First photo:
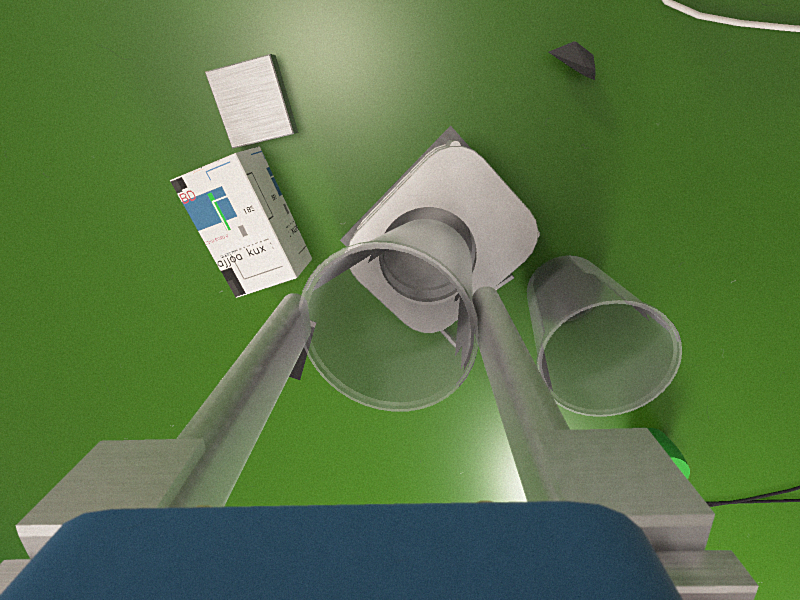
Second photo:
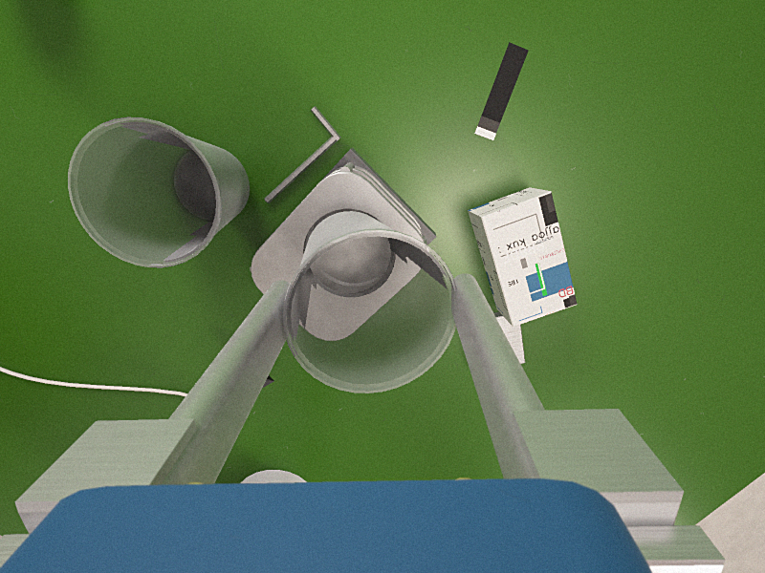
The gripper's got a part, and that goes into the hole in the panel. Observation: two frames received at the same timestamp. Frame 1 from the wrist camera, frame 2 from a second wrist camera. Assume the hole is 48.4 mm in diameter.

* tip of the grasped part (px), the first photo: x=426, y=264
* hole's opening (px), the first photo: x=427, y=256
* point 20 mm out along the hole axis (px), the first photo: x=429, y=268
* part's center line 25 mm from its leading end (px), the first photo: x=416, y=280
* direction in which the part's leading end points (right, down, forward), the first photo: [0.22, -0.37, 0.90]
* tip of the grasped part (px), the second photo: x=349, y=254
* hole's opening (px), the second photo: x=349, y=254
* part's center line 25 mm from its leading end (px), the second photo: x=355, y=269
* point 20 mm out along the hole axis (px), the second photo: x=345, y=266
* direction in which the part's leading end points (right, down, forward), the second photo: [-0.18, -0.36, 0.92]
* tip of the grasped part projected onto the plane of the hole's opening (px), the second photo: x=350, y=250
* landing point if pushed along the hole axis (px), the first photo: x=425, y=260
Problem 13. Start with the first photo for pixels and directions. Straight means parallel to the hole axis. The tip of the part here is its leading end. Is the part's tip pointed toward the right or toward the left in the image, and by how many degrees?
Toward the right, 12°
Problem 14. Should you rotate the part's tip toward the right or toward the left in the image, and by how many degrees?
Toward the left, 12°
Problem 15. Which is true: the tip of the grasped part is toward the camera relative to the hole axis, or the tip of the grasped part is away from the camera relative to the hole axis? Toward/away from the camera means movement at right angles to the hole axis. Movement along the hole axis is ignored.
away
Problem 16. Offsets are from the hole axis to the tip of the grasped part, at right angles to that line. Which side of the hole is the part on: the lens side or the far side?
the far side
